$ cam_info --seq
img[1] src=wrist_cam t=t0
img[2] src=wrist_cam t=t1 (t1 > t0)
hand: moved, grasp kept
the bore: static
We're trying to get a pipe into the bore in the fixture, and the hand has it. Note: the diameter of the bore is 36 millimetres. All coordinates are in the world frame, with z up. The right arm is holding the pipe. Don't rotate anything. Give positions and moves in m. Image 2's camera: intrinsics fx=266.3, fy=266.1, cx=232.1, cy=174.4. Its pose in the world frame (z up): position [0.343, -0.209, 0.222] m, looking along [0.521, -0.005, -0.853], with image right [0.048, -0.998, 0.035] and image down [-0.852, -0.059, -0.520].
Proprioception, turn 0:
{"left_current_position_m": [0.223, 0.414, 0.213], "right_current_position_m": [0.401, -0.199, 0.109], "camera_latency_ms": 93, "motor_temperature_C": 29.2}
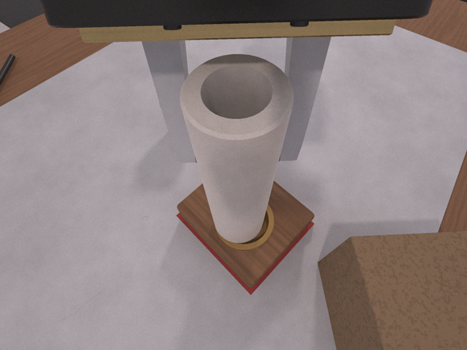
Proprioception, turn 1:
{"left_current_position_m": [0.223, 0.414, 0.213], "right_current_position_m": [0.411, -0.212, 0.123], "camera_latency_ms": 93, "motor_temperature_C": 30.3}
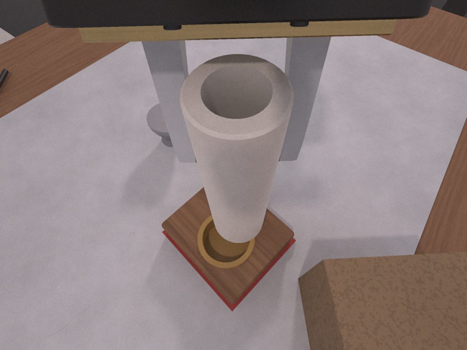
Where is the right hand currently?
[0.411, -0.212, 0.123]
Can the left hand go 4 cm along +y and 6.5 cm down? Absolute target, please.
[0.223, 0.454, 0.148]
